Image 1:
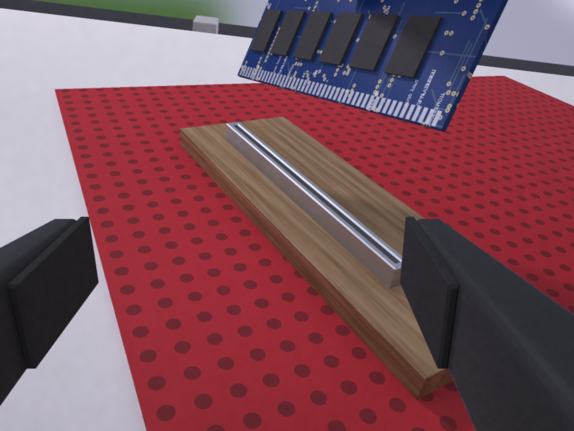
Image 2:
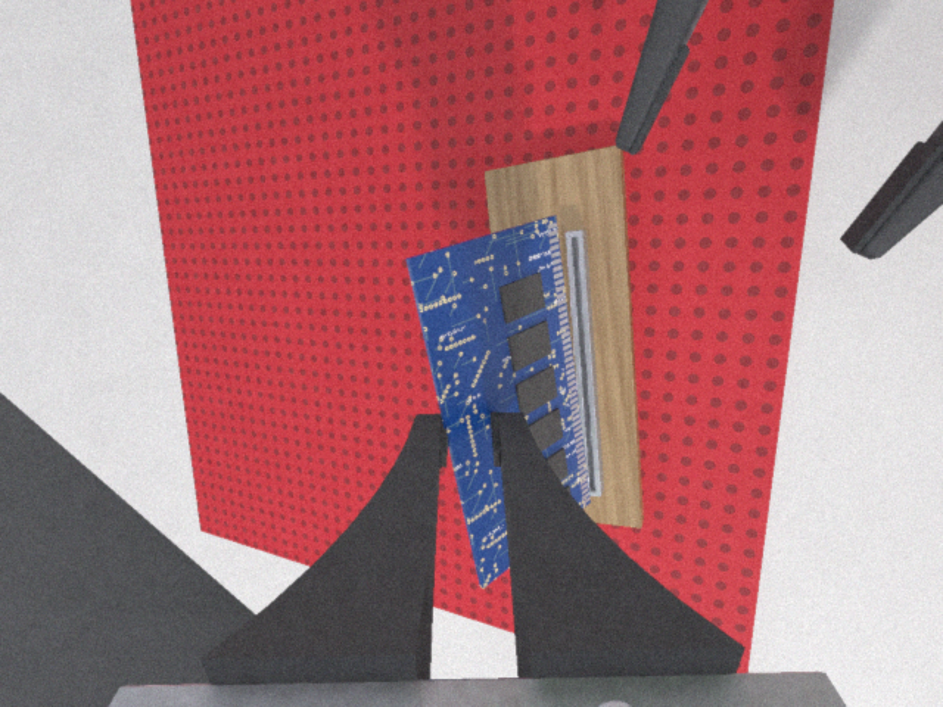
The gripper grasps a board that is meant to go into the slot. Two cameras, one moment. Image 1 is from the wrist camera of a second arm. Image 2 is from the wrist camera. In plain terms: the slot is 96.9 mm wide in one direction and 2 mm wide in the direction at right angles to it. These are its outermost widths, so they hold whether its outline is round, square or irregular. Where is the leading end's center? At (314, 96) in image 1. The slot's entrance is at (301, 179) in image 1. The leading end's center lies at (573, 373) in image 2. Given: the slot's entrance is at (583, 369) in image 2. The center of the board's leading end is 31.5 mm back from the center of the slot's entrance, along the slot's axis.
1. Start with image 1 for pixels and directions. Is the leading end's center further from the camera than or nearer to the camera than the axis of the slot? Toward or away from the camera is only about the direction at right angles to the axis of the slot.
nearer
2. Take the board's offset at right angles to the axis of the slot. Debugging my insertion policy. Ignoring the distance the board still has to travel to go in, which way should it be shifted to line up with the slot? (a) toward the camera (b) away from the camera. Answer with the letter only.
b
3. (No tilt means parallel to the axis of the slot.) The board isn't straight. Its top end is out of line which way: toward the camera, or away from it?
away
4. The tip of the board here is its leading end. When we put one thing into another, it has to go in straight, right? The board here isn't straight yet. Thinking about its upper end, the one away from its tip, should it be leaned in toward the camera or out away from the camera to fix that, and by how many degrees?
In toward the camera, 25.6 degrees.
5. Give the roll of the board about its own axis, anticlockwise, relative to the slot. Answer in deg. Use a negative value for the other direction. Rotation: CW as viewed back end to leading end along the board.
-3.2
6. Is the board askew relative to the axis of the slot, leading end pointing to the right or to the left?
left
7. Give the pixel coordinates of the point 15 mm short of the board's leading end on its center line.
(336, 48)
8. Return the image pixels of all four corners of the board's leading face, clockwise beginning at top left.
(240, 76), (432, 127), (436, 130), (243, 78)
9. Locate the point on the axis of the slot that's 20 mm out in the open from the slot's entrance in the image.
(309, 124)
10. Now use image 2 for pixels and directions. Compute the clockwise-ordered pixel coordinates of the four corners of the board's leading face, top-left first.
(553, 224), (557, 224), (590, 496), (586, 494)
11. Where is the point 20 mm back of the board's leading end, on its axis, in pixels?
(528, 398)
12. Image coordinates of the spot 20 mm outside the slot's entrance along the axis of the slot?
(570, 382)
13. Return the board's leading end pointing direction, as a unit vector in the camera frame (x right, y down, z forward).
[0.76, -0.35, 0.55]
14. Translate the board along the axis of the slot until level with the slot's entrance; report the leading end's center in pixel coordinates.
(594, 353)
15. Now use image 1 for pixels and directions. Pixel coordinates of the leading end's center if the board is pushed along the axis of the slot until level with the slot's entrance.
(300, 190)
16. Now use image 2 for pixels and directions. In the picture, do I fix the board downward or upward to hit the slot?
Fix it downward in the picture.
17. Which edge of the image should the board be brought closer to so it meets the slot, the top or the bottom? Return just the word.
bottom
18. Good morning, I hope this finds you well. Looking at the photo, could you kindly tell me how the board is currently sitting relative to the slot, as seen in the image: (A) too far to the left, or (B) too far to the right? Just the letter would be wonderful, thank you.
B
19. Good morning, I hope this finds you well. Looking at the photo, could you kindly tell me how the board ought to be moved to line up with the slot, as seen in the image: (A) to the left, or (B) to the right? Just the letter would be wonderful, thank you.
A
